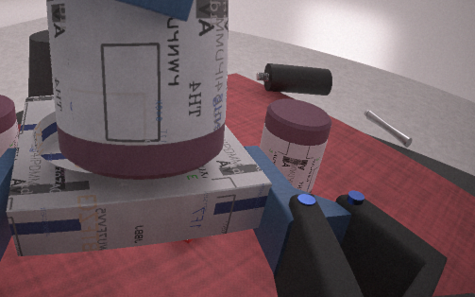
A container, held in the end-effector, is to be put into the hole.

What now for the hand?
Swing the container's tail end 2° right and 9° toward the camera, pivoting on its leading end. Shift the container 10.7 mm left and 15.8 mm away from the camera. Then guide it straight in.
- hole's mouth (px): [104, 130]
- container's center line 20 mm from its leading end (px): [139, 71]
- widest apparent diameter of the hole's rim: 145 px
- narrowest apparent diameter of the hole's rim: 72 px
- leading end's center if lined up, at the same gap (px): [103, 118]
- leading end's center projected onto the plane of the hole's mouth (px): [140, 158]
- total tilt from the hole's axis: 9°
